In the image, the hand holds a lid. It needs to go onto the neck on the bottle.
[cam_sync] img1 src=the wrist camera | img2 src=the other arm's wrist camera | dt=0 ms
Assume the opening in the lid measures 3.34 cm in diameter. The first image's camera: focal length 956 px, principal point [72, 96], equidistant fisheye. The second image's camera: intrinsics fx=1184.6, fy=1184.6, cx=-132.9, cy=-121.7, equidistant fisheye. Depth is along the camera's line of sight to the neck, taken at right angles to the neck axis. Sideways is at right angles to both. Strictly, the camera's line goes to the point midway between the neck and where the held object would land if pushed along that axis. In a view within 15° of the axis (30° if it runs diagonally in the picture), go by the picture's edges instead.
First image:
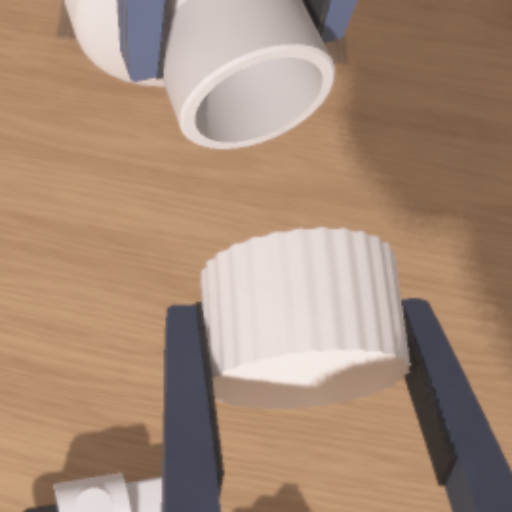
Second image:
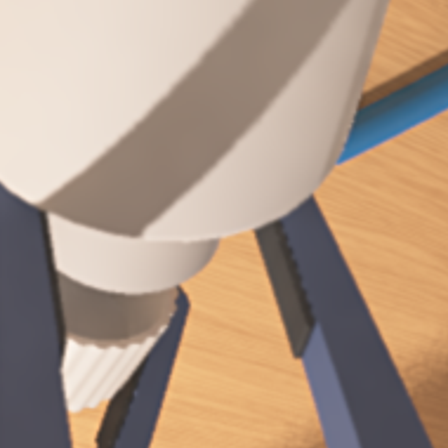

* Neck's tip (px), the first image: [259, 101]
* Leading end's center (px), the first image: [297, 270]
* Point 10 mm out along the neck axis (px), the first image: [278, 144]
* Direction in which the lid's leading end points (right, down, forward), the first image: [0.01, -0.83, 0.55]
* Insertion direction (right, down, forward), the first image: [-0.24, -0.79, 0.57]
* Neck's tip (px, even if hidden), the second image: [123, 219]
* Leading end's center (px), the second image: [87, 267]
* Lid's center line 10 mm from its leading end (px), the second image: [67, 298]
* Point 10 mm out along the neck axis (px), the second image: [115, 260]
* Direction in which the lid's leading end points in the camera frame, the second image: [0.25, -0.81, -0.53]
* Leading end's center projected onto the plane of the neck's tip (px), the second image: [108, 155]
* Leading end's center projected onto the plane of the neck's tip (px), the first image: [247, 144]
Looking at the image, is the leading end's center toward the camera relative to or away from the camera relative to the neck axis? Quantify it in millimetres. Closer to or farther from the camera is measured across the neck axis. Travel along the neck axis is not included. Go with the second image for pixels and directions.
Away, 14.0 mm
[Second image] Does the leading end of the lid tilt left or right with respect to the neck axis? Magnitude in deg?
Right, 15°
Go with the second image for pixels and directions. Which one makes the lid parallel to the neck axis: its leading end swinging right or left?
Left
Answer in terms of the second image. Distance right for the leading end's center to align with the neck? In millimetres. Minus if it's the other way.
4.5
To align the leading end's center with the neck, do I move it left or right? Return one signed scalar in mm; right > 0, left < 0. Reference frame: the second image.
4.5
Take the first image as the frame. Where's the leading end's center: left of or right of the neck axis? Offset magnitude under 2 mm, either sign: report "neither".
Left
